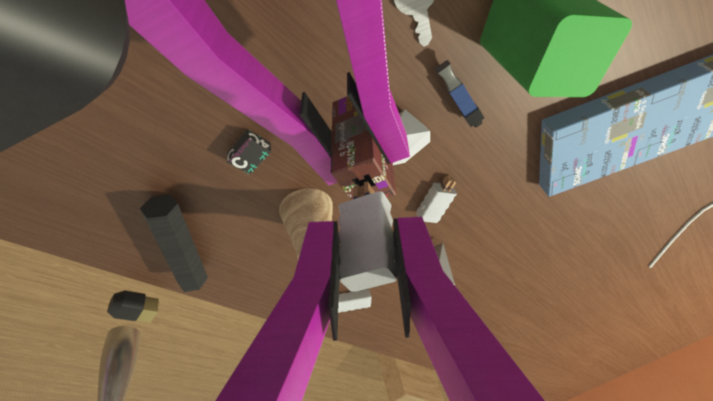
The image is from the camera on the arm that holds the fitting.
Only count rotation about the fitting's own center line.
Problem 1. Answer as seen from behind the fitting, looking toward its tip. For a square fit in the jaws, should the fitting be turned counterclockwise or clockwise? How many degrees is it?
23 degrees clockwise
